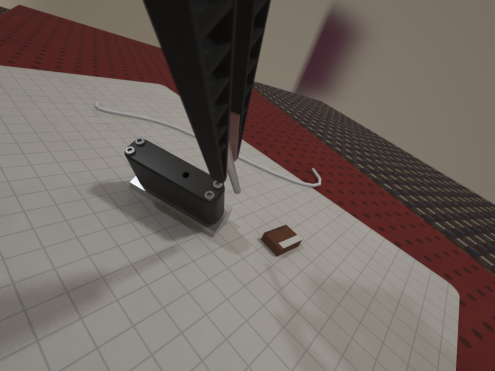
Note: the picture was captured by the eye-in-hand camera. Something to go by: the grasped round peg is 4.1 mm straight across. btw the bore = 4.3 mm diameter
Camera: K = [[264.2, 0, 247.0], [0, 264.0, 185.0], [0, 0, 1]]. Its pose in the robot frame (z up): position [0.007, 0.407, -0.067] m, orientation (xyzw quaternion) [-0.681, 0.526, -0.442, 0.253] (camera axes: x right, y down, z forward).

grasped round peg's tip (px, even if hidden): (237, 191)
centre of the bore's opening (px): (185, 174)
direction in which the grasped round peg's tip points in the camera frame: [0.04, 0.29, 0.96]
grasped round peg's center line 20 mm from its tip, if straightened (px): (239, 173)
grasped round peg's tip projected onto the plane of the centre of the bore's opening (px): (236, 199)
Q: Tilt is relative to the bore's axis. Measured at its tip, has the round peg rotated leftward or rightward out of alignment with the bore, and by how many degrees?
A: Rightward, 8.7°
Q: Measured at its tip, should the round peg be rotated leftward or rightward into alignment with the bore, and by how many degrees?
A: Leftward, 8.7°
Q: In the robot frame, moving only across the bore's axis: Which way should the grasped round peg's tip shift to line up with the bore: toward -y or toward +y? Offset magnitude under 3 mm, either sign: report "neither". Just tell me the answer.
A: +y
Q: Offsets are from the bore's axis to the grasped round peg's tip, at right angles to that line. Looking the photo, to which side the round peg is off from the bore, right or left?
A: Right
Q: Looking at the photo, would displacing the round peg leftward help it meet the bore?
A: Yes
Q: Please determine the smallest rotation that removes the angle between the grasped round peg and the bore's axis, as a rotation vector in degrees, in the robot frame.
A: [5, 14, 0]
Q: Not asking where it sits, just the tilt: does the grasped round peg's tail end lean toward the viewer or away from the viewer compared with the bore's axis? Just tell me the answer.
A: toward
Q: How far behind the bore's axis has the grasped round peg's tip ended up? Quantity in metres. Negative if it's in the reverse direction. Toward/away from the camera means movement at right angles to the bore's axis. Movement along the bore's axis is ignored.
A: -0.0210
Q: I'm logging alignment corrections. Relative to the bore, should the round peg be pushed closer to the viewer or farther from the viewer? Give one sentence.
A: It should be pushed farther from the viewer.
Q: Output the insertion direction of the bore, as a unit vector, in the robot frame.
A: [0.50, -0.18, -0.85]
